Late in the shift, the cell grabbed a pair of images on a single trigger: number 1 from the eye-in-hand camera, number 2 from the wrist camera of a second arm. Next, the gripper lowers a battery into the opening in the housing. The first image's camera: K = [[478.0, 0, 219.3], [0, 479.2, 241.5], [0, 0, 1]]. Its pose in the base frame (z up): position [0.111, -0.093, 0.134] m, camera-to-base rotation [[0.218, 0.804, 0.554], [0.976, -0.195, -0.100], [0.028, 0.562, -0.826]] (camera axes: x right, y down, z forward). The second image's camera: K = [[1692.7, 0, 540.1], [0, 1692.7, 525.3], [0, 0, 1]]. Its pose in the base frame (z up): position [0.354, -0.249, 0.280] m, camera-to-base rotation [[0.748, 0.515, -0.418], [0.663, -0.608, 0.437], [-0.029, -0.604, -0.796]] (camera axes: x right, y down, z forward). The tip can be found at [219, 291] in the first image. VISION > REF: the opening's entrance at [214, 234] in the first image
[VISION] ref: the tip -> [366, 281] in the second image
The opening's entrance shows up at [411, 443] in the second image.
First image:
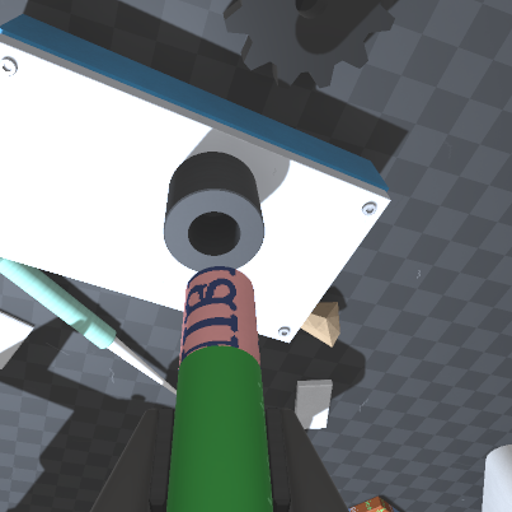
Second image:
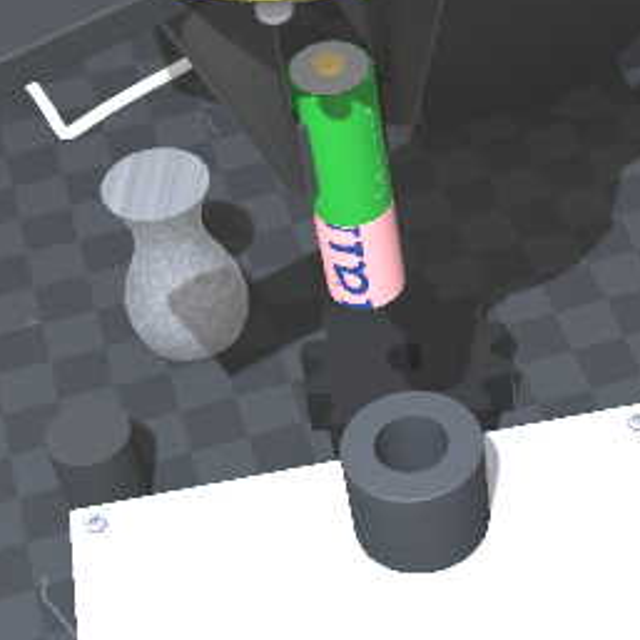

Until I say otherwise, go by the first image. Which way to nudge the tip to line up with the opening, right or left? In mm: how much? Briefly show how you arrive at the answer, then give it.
Tip at [219, 291], opening at [214, 234]
Gap along the axis ≈ 36.9 mm
Pushed straight in, it lands at [216, 203]
Its miss has a component of 2.9 px right
Scale that way ≈ 3.58 px/mm
Offset = 2.9 / 3.58 = 0.8 mm
Answer: left, 0.8 mm
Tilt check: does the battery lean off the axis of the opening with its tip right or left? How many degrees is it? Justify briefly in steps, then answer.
Tip at [219, 291]
30 mm back along its center line: [219, 418]
If it were straight, that would be at [225, 415]
The difference has a component of 5.4 px left
At about 6.33 px/mm, that's 5.4 / 6.33 = 0.9 mm
Its rear end leans asin(0.9 / 30) = 2° that way, so its tip points right
Answer: right, 2°
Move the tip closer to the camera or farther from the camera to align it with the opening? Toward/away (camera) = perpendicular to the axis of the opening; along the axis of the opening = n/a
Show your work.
The first image: tip at [219, 291], opening at [214, 234]
The second image: tip at [366, 281], opening at [411, 443]
Let g be the gap along the axis, d the offset away from the first image's camera, and s the offset to the right in the first image
s ≈ 0.8 mm
In the first image it looks 12.0 mm out along the axis: 0.55 g + 0.84 d = 12.0
In the second image it looks 30.8 mm out along the axis: 0.65 g - 0.67 d + 0.37 s = 30.8
Solving: g = 36.8 mm, d = -9.8 mm
Answer: farther
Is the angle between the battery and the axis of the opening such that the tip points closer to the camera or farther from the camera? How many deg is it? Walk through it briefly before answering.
If it were straight, the battery would be seen about 40° from end-on
It's seen about 42° from end-on
Its rear end leans 42 - 40 = 2° farther from the camera, so its tip points closer to the camera
Answer: closer, 2°
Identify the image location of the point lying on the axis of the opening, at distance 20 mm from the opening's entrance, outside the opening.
[215, 278]
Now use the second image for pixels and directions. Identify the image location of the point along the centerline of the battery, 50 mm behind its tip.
[329, 67]
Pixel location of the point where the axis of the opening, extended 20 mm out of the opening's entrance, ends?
[402, 376]
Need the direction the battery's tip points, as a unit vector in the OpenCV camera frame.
[0.04, 0.58, 0.82]
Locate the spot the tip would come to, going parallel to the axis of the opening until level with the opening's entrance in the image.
[386, 412]
